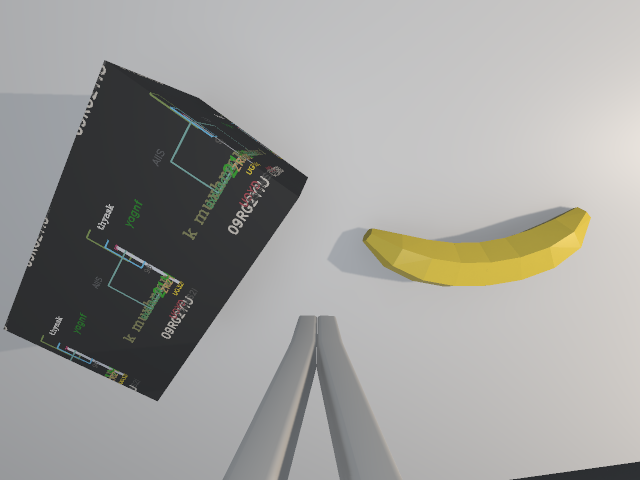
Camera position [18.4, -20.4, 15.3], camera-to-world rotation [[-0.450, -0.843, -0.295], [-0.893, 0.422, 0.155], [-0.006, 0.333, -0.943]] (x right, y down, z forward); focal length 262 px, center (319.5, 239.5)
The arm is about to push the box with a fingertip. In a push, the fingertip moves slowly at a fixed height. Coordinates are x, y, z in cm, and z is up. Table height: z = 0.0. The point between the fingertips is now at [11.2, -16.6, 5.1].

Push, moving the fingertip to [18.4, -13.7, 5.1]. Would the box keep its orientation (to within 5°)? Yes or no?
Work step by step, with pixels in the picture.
The push goes from [317, 330] to [173, 224].
In the picture, it goes mostly left.
The center of mass is at [179, 241]. Projected to the push's height, it's at [155, 257].
The push's line passes above the center of mass.
Pushing left, above the center of mass, turns it counterclockwise.
Answer: No

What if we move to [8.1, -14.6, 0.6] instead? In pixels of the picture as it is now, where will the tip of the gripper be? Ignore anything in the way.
[312, 331]

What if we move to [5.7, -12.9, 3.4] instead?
[303, 400]

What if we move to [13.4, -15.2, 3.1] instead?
[275, 283]
